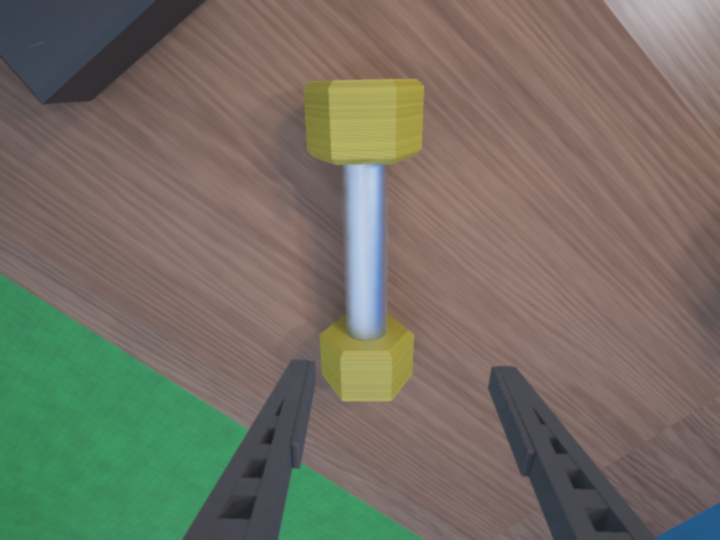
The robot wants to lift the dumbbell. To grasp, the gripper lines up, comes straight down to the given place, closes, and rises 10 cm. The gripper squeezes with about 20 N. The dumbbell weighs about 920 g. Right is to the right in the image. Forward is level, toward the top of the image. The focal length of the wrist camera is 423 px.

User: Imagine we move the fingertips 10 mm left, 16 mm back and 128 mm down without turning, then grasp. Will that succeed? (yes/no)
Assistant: yes
